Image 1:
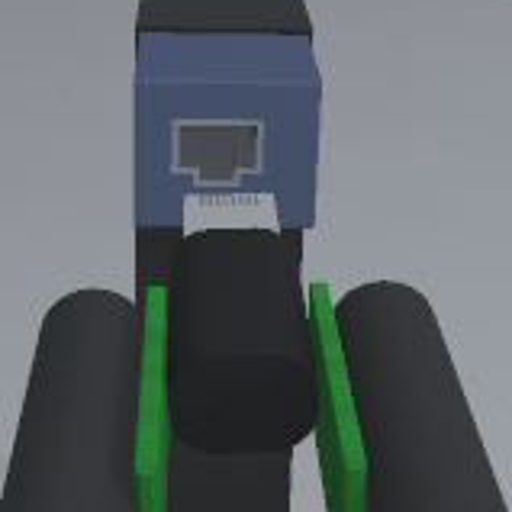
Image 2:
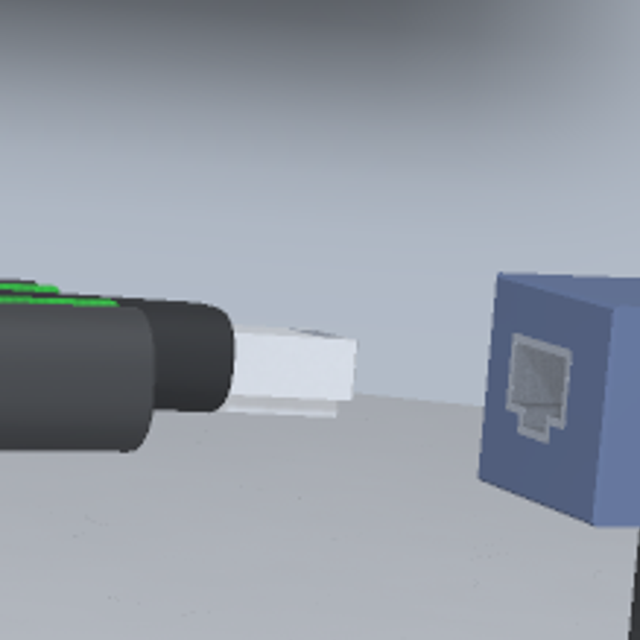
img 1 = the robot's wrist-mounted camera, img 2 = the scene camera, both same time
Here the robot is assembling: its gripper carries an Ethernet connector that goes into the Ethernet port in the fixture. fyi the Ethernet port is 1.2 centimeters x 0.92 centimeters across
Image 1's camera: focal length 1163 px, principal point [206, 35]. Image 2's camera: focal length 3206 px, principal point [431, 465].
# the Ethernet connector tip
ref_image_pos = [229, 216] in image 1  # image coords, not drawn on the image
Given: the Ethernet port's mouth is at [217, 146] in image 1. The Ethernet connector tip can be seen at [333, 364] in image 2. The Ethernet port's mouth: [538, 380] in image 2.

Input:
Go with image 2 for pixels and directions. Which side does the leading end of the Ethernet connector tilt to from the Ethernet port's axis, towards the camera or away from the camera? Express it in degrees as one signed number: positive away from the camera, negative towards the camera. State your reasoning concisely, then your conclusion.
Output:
If it were straight, the Ethernet connector would be seen about 65° from end-on
It's seen about 64° from end-on
Its rear end leans 65 - 64 = 1° towards the camera, so its leading end points away from the camera
So: 1
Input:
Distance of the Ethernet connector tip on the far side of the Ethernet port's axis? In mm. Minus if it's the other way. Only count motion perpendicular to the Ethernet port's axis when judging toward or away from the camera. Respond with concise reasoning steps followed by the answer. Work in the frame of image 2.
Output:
Image 2: leading end at [333, 364], Ethernet port at [538, 380]
Image 1: leading end at [229, 216], Ethernet port at [217, 146]
Let g be the gap along the axis, d the offset away from image 2's camera, and s the offset downward in image 2
s ≈ -1.2 mm
In image 2 it looks 22.5 mm out along the axis: 0.88 g + 0.48 d = 22.5
In image 1 it looks 1.1 mm across the axis (right is positive): -1.0 d + 0.08 s = 1.1
Solving: g = 26.2 mm, d = -1.2 mm
So: -1.2
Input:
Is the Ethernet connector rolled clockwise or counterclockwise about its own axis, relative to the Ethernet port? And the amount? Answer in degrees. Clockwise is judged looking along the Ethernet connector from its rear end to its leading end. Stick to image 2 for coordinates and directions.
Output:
2° counterclockwise
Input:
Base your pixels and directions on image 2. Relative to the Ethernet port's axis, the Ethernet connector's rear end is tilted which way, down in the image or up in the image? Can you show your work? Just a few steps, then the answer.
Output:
Leading end at [333, 364]
10 mm back along its center line: [250, 360]
If it were straight, that would be at [250, 362]
The difference has a component of 2.7 px up in the image
At about 9.23 px/mm, that's 2.7 / 9.23 = 0.3 mm
Its rear end leans asin(0.3 / 10) = 2° that way, so its leading end points down in the image
So: up
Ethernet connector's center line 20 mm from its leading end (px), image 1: [234, 290]
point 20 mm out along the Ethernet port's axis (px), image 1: [220, 204]
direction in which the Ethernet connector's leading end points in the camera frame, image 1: [-0.01, -0.27, 0.96]
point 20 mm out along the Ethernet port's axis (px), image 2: [380, 376]
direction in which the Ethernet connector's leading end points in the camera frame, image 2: [0.89, 0.04, 0.46]
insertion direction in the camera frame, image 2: [0.89, 0.01, 0.45]
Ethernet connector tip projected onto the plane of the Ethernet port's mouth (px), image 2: [543, 370]
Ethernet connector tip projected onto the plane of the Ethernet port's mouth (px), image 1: [224, 138]
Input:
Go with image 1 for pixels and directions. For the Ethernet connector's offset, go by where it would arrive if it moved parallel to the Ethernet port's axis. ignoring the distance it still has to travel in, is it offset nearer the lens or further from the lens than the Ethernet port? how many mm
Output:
nearer the lens, 1.3 mm
